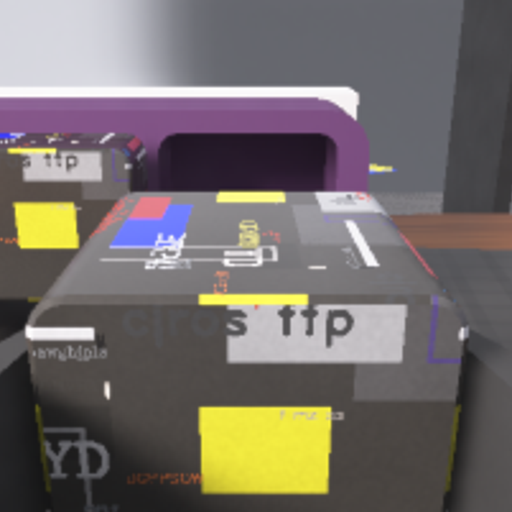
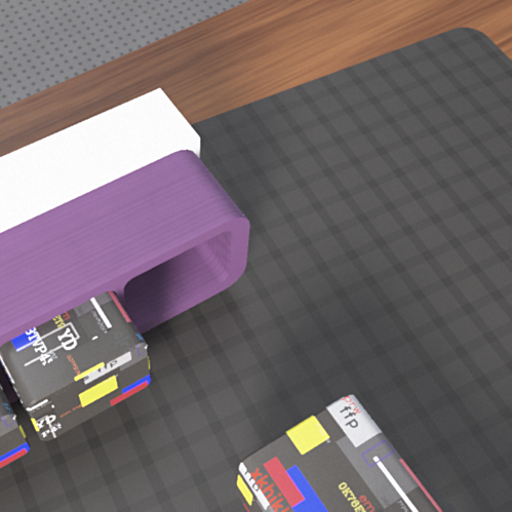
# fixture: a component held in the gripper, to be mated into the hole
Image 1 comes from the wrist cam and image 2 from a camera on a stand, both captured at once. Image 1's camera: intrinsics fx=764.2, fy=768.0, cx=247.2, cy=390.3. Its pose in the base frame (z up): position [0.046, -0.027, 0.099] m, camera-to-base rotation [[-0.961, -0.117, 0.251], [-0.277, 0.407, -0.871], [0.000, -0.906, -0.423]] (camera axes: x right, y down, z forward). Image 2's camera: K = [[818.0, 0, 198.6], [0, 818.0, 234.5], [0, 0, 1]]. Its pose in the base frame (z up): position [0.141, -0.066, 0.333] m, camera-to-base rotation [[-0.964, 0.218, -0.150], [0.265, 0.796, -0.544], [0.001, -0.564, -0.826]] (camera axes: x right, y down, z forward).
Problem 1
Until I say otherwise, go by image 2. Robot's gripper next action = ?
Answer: It's lined up and straight, so slide it straight in.
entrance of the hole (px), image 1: (248, 206)
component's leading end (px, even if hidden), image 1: (247, 295)
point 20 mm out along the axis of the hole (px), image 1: (248, 223)
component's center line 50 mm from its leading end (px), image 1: (247, 423)
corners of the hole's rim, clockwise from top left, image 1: (157, 133), (339, 133), (332, 274), (163, 274)
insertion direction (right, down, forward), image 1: [0.00, -0.42, 0.91]
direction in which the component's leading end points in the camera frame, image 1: [0.00, -0.42, 0.91]
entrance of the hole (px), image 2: (179, 280)
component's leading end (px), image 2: (292, 443)
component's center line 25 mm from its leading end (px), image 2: (335, 505)
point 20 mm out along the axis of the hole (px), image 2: (206, 319)
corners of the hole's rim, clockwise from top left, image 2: (122, 283), (232, 227), (229, 278), (129, 331)
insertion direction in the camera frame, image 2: [-0.52, -0.70, 0.48]
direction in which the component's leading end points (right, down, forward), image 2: [-0.52, -0.70, 0.48]
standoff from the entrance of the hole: 77.7 mm
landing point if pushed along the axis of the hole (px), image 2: (179, 280)
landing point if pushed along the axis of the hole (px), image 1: (247, 206)

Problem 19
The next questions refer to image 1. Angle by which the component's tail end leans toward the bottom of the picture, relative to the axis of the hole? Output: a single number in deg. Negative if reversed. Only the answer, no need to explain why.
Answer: 0
